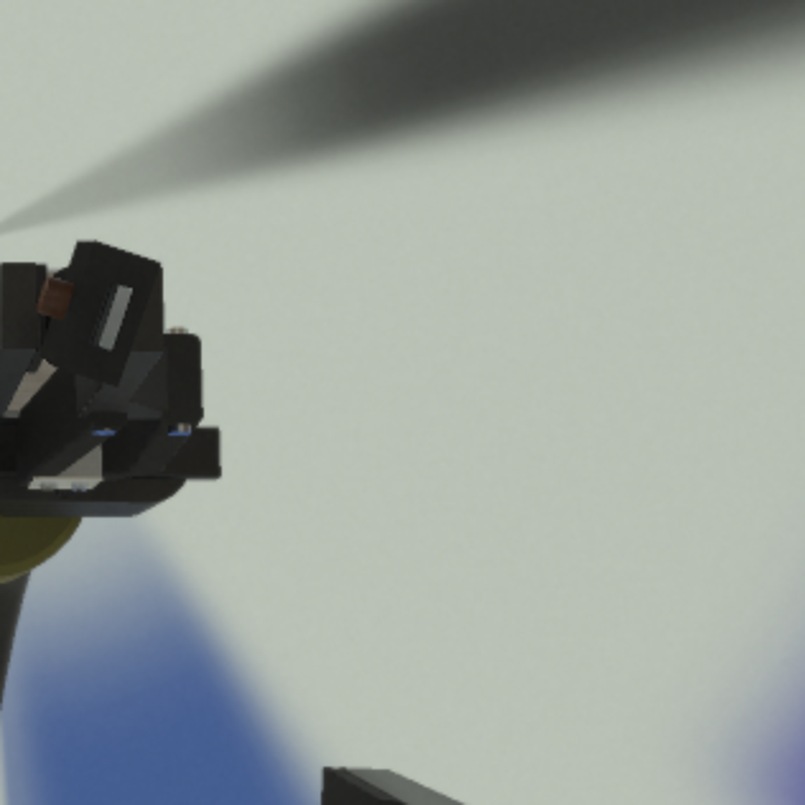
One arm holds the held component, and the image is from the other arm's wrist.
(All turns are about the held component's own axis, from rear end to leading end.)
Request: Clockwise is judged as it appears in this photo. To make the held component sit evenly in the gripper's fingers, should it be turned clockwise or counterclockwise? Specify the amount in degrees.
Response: 16 deg counterclockwise

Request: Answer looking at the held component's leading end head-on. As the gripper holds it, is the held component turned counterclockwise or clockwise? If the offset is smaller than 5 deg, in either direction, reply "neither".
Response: Clockwise
